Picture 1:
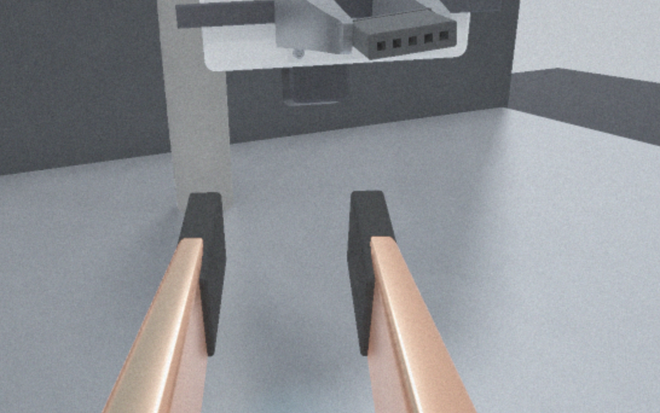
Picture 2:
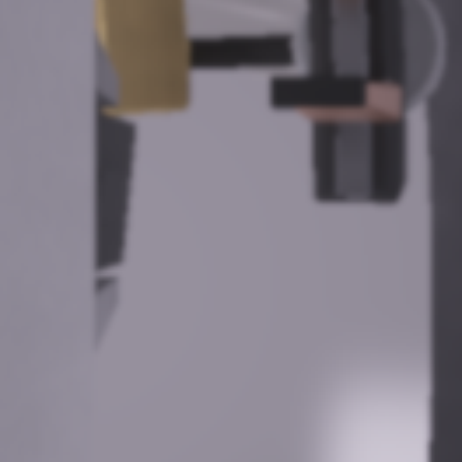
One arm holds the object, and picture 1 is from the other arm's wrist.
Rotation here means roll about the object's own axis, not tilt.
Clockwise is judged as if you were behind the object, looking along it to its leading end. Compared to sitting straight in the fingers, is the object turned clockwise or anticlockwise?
Clockwise
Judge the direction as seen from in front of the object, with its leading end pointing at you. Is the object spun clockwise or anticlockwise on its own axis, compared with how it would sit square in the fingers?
Anticlockwise
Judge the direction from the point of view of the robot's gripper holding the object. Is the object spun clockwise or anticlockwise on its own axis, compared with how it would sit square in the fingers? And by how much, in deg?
6° clockwise
